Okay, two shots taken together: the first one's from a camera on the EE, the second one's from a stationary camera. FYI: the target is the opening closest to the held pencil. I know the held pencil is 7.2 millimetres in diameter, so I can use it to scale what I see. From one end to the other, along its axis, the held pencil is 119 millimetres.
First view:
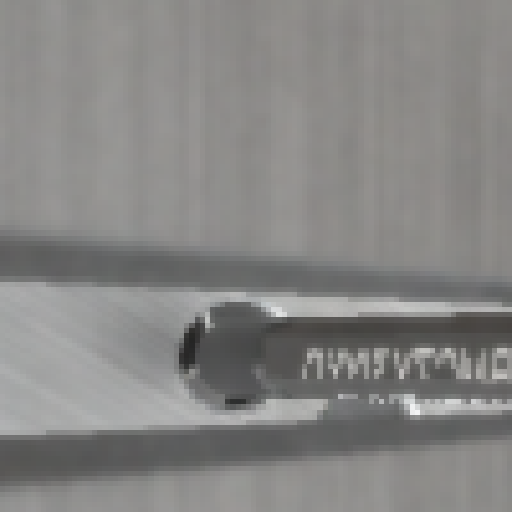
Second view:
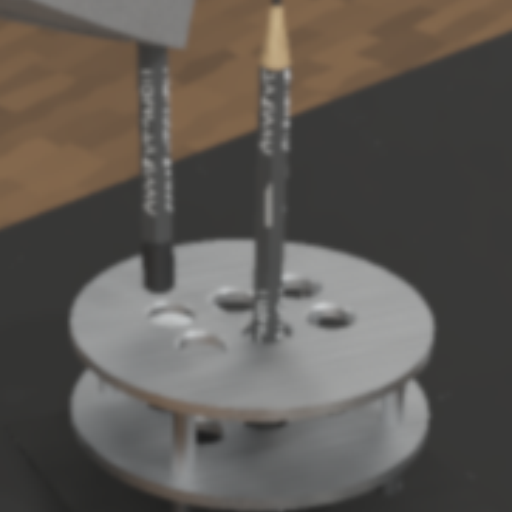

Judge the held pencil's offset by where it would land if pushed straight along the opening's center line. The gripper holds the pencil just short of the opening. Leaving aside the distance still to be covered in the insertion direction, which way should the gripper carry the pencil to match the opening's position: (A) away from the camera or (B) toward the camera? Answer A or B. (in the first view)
A
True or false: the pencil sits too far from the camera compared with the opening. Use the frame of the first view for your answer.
False
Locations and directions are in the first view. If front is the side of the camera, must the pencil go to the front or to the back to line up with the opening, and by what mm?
To the back, 4.1 mm.
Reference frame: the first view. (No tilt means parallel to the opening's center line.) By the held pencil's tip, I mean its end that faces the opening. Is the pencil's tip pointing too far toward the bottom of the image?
Yes
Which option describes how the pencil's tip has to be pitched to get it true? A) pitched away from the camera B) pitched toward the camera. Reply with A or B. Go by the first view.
A
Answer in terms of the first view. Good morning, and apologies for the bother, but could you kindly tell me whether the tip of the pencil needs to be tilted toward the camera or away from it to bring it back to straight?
Away
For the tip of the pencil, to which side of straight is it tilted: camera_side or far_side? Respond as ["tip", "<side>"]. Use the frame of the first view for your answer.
["tip", "camera_side"]
